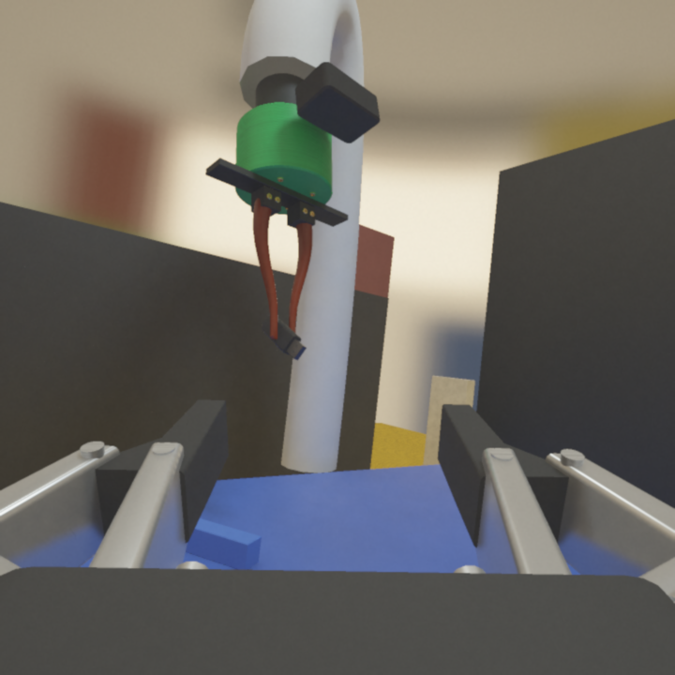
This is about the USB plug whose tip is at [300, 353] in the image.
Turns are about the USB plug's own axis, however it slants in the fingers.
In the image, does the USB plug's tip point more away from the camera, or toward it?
toward
